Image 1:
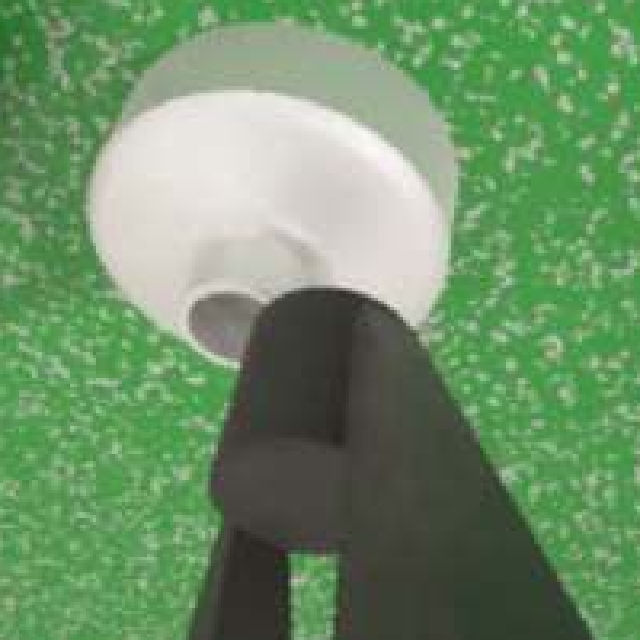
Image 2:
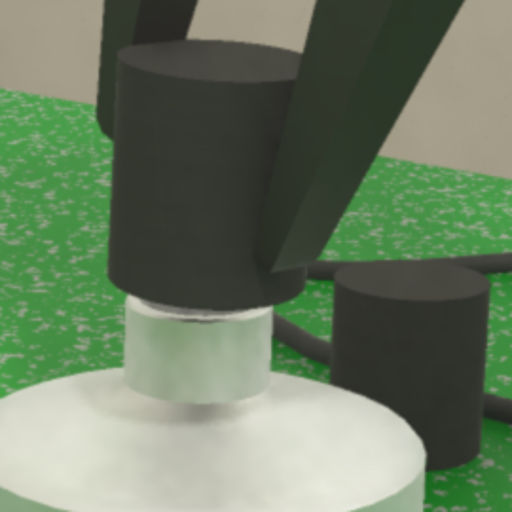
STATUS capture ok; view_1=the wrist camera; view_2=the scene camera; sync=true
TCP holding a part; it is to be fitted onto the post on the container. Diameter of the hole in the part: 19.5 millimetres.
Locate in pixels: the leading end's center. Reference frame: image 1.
(334, 348)
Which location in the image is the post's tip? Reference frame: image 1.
(237, 328)
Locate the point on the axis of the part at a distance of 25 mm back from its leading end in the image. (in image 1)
(303, 494)
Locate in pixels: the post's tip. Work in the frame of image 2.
(199, 299)
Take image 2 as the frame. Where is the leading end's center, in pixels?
(206, 280)
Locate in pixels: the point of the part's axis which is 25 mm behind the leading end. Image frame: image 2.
(219, 67)
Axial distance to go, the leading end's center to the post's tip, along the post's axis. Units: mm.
6.8 mm
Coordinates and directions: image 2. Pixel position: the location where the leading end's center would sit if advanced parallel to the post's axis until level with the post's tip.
(204, 337)
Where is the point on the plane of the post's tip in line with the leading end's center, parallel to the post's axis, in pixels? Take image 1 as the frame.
(342, 312)
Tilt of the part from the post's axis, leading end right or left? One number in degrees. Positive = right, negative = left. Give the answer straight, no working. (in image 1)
-1
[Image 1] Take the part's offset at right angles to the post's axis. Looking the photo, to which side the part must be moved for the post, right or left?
Left
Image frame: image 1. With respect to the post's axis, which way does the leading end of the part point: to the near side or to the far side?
far side
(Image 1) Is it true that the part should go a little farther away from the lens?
Yes
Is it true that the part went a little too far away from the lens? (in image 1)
No
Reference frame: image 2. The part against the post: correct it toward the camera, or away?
away
